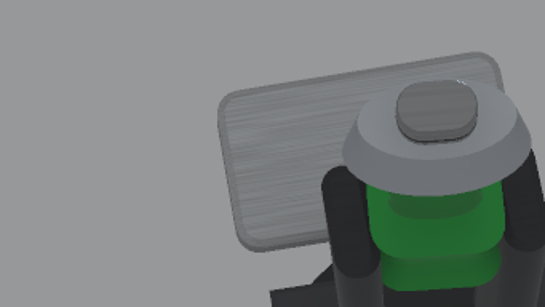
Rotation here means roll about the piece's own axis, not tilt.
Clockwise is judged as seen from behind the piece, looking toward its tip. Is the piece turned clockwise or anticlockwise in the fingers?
Anticlockwise
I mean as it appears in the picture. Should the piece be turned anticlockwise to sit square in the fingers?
Yes
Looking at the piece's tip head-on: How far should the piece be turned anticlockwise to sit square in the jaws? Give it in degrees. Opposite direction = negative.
5
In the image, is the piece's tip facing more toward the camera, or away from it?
Toward
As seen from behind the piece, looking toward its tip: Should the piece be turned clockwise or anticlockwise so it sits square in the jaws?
Clockwise
